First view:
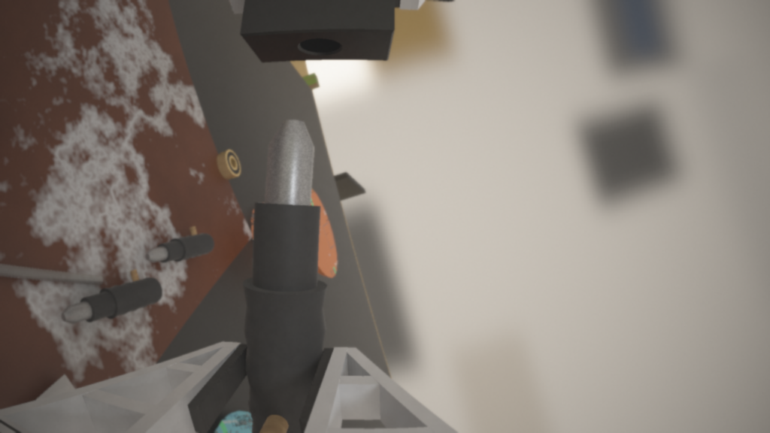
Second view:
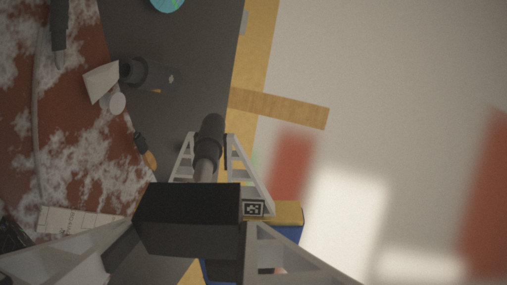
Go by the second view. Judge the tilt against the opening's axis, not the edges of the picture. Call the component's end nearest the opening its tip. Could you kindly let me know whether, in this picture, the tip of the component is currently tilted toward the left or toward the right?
The tip is tilted toward the right.
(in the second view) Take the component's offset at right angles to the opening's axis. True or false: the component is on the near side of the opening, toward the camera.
False
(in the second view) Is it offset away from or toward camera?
Away
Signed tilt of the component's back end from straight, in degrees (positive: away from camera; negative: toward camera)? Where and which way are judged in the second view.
+3°
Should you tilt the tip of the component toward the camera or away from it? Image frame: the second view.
away
